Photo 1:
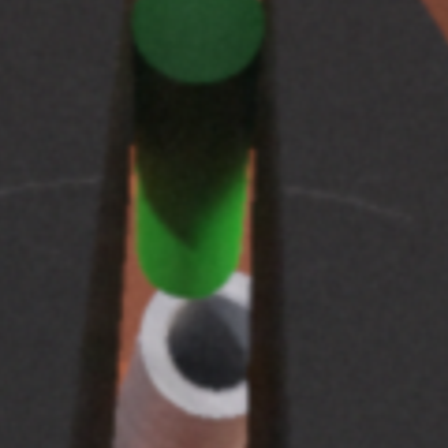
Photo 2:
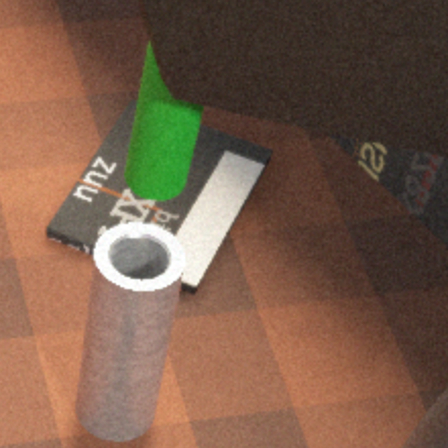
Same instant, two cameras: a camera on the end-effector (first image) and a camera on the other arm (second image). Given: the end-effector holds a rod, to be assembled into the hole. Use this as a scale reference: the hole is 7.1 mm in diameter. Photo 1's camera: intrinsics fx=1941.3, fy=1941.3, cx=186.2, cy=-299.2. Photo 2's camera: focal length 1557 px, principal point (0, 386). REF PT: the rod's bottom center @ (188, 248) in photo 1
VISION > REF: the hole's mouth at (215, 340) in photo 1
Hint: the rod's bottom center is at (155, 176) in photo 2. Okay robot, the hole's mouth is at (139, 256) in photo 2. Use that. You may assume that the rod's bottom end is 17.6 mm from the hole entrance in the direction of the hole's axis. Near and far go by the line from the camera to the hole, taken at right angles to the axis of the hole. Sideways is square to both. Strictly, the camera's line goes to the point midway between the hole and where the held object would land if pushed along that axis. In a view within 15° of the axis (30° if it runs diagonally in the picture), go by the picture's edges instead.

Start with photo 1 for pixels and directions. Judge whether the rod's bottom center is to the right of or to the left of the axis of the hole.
left
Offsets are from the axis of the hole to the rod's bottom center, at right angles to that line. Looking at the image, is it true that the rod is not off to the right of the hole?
Yes
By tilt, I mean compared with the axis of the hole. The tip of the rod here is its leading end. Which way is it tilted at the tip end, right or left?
right
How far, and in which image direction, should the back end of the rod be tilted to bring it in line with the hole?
6° to the right
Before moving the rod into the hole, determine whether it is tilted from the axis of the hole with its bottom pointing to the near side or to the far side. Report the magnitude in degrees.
far side, 3°
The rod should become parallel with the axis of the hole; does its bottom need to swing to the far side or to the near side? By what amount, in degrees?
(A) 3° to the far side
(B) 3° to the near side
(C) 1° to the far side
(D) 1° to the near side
B
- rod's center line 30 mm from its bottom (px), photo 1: (196, 55)
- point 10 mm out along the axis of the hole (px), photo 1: (234, 294)
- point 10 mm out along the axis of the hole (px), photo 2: (149, 197)
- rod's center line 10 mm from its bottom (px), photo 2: (168, 115)
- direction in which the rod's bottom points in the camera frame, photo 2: [-0.05, 0.52, 0.85]
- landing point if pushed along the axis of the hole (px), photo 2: (138, 282)
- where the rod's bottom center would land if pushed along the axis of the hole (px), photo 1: (158, 334)
